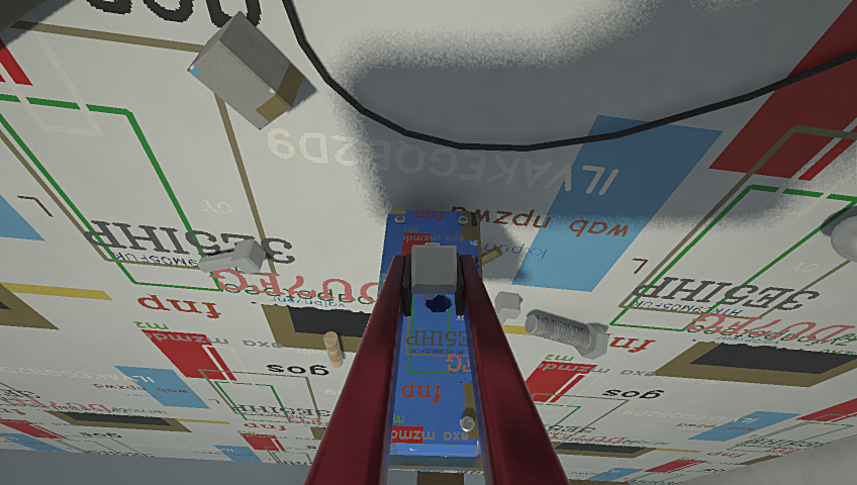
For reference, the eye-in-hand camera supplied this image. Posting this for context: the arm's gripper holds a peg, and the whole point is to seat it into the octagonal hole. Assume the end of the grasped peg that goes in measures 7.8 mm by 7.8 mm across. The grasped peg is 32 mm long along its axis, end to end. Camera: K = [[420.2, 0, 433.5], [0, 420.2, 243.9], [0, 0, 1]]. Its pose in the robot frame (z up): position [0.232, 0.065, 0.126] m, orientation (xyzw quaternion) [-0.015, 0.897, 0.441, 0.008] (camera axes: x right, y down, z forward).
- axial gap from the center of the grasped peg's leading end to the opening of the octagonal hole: 8 mm
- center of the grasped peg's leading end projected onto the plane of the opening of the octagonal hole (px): (428, 300)
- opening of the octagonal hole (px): (438, 300)
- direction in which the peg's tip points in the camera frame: [-0.07, 0.28, 0.96]
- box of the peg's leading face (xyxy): [415, 276, 439, 299]
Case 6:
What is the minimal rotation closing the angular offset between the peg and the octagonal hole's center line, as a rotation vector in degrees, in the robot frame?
[21, 1, 5]
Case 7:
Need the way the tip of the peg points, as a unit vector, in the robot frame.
[0.06, 0.93, -0.36]
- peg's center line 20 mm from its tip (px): (431, 275)
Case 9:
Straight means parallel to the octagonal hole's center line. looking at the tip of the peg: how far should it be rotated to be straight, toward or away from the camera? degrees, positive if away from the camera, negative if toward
-21°
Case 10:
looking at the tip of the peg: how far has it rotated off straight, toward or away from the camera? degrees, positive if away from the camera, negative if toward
+21°
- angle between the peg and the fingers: 42°
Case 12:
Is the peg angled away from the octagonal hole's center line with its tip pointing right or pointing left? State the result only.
left
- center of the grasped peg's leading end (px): (427, 288)
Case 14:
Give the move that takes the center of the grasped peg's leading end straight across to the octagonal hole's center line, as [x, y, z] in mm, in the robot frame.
[-3.7, -0.1, 0.0]
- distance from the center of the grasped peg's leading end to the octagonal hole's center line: 4 mm
